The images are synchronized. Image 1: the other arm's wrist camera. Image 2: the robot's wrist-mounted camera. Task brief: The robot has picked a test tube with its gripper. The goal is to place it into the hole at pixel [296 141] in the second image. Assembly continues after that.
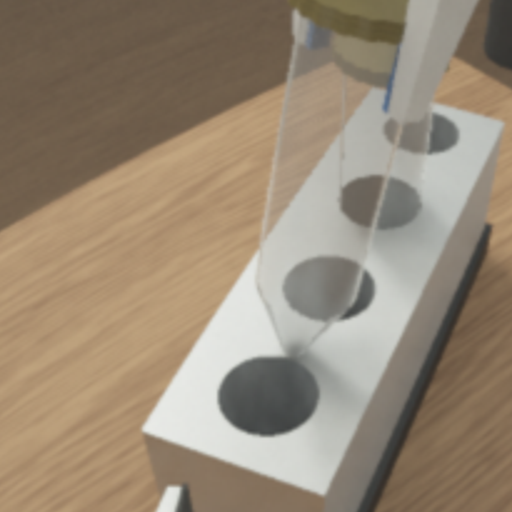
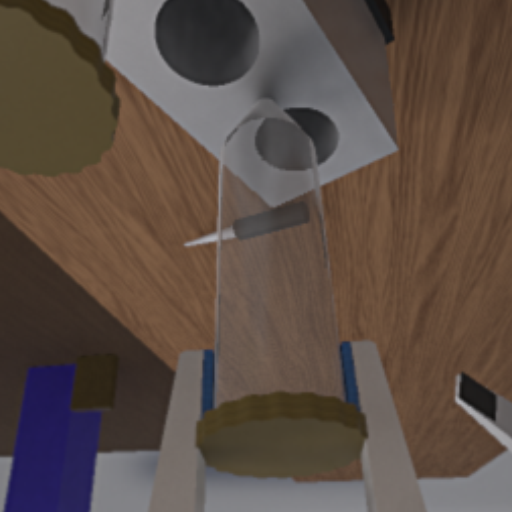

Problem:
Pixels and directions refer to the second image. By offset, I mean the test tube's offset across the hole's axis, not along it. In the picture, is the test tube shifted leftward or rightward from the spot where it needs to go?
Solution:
It's shifted leftward.
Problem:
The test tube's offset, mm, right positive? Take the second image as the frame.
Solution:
-10.2 mm
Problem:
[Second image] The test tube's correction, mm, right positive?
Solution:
10.2 mm
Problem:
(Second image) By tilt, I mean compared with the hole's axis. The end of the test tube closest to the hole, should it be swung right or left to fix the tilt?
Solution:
It should be swung right.
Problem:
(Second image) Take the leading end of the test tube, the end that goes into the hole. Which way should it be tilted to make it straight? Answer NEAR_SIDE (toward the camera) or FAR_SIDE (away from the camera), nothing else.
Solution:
NEAR_SIDE
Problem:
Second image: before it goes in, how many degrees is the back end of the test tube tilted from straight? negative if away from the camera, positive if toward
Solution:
+9°
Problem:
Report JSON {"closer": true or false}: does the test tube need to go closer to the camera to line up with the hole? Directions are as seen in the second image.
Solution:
{"closer": false}
